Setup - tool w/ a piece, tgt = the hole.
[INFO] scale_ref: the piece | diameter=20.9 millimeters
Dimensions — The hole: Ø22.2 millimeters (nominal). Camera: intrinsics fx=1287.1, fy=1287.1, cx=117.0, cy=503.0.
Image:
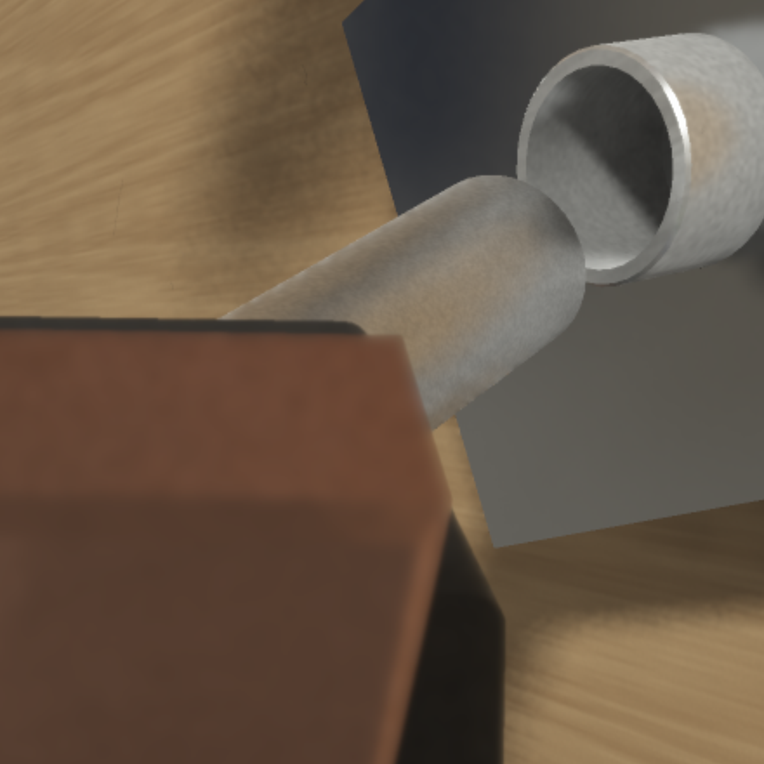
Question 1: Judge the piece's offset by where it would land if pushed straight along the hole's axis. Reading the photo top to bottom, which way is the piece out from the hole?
Toward the bottom

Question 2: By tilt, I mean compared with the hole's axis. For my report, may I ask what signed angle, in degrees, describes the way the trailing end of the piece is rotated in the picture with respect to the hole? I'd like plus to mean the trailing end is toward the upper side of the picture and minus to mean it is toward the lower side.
-12.7°

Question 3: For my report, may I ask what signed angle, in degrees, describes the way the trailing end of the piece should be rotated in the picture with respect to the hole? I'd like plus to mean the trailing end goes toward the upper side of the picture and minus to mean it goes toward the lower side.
+12.7°

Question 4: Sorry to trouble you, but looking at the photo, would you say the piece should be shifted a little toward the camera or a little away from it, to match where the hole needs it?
toward

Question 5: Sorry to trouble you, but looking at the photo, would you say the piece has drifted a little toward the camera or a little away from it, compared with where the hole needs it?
away

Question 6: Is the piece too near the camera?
No

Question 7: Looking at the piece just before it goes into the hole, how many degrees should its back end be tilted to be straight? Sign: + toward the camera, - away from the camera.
-17.7°

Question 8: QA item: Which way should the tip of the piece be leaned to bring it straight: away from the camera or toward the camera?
The tip should be leaned 17.7° toward the camera.
